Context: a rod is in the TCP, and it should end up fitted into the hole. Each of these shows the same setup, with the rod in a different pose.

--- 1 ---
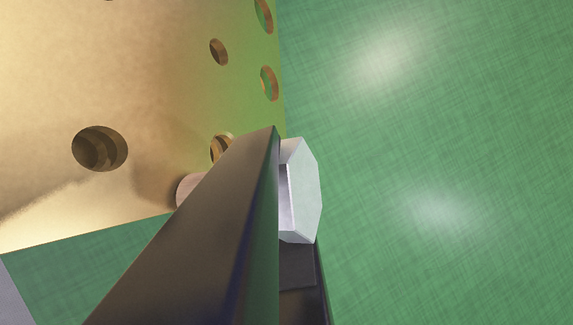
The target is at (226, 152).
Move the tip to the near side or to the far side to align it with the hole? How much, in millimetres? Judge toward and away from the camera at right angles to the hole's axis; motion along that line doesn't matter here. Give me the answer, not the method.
26.6 mm to the far side

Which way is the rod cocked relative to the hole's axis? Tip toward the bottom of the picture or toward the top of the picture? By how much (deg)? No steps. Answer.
1° down

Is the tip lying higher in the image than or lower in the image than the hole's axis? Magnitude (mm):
21.5 mm lower

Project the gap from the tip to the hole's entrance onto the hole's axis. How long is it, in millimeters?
2.6 mm

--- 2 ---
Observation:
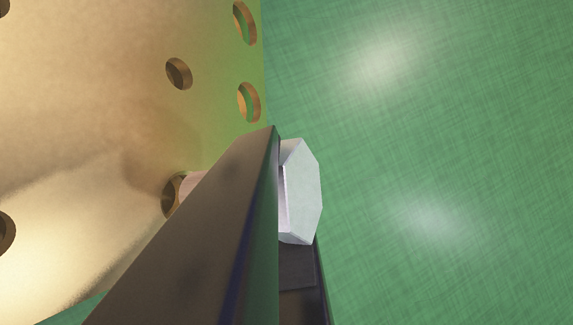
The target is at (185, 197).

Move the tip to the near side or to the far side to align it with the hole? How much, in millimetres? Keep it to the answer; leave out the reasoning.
1.3 mm to the near side

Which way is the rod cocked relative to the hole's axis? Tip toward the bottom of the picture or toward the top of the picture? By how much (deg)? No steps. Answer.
2° down

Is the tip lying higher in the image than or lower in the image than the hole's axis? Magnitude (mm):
1.7 mm higher

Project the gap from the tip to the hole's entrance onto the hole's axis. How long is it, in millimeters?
7.3 mm

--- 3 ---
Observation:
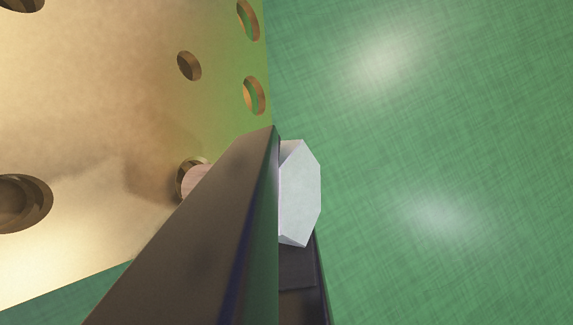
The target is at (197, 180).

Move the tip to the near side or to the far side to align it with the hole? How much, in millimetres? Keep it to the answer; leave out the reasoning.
3.1 mm to the far side

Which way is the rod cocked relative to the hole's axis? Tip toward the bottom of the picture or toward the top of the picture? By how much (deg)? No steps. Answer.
4° up

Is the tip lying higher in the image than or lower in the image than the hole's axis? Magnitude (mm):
3.0 mm lower

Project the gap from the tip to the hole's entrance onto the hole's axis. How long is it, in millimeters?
5.9 mm

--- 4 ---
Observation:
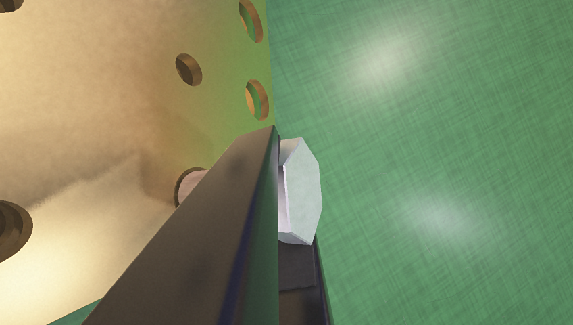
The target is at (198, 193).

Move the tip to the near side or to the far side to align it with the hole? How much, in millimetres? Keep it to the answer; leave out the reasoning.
0.0 mm

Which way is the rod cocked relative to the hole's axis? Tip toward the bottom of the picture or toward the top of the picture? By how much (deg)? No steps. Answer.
0°

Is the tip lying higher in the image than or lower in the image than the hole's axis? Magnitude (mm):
0.1 mm higher

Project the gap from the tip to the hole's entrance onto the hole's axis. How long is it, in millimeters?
0.2 mm

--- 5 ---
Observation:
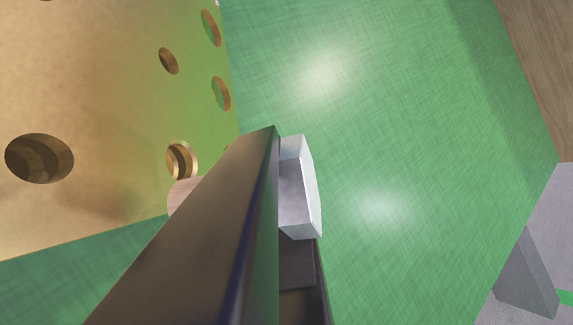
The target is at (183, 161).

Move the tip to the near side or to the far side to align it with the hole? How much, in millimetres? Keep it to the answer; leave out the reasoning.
27.3 mm to the far side

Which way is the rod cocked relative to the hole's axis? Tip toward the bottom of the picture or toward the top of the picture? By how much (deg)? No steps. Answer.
0°

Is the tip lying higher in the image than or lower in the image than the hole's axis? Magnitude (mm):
21.4 mm lower

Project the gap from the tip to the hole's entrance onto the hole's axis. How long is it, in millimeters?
19.3 mm

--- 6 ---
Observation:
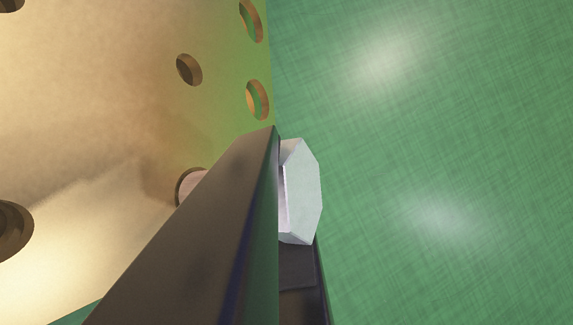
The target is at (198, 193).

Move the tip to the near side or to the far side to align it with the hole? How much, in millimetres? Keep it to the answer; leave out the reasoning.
0.0 mm

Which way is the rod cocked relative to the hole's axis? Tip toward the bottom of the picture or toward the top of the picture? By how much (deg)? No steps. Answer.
0°

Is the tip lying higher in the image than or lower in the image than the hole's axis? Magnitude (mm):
0.0 mm

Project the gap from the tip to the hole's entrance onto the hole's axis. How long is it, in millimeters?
0.2 mm
